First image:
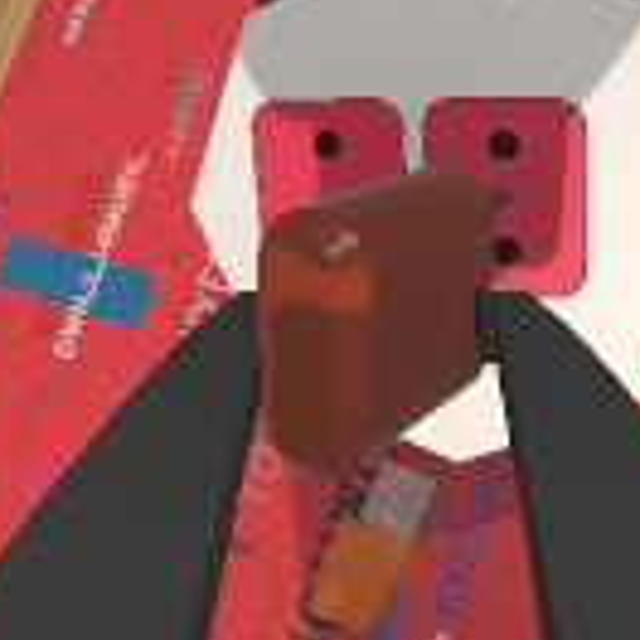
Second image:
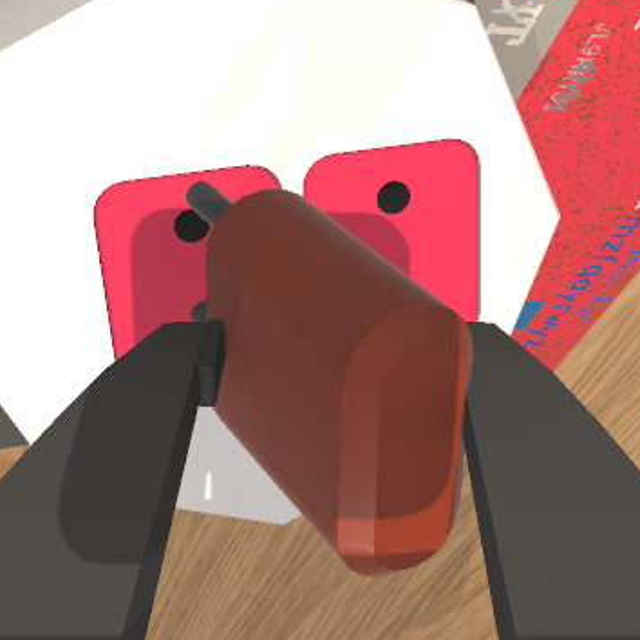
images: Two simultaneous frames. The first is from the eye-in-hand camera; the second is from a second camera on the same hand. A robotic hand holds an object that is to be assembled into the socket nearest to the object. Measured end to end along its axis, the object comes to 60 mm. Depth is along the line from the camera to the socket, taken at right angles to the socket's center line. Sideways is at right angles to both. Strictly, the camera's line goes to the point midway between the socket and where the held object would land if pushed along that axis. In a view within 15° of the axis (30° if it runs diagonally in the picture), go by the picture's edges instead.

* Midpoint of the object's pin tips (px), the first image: (498, 252)
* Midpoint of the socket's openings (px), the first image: (504, 199)
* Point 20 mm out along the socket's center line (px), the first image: (484, 230)
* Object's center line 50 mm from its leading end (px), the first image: (342, 332)
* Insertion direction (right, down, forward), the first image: [0.25, -0.35, 0.90]
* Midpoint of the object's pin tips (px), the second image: (200, 254)
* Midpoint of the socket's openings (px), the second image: (198, 283)
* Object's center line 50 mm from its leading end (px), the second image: (371, 417)
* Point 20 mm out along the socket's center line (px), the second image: (219, 338)
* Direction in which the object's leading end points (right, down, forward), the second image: [-0.49, -0.45, 0.75]
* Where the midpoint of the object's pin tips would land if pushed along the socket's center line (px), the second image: (193, 237)
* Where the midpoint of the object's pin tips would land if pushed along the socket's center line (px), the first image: (505, 240)

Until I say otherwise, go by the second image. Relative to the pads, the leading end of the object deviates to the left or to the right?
Left

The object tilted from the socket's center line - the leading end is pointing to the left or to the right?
Left

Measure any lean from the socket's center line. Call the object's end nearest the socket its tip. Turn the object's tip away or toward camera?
away

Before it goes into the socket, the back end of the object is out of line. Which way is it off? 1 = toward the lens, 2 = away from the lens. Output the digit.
2

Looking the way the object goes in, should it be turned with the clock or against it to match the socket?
Against it

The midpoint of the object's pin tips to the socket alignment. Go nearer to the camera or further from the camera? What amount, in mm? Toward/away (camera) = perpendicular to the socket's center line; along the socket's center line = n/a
Further, 7.3 mm

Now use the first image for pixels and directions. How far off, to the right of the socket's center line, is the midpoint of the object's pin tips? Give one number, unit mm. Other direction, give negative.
3.8

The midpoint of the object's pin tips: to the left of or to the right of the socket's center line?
Right
